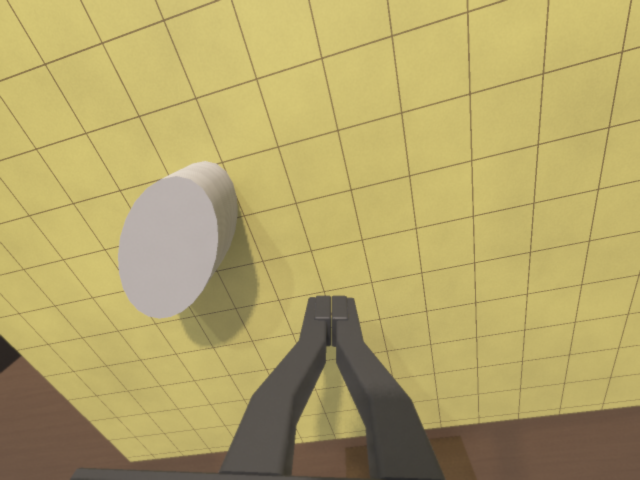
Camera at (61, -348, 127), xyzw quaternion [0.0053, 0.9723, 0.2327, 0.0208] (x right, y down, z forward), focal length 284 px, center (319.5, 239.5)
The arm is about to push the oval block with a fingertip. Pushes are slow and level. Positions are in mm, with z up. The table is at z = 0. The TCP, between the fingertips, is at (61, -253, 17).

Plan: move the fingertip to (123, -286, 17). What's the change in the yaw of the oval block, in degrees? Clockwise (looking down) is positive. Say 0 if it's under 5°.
0

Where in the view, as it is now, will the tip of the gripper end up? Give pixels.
(195, 252)
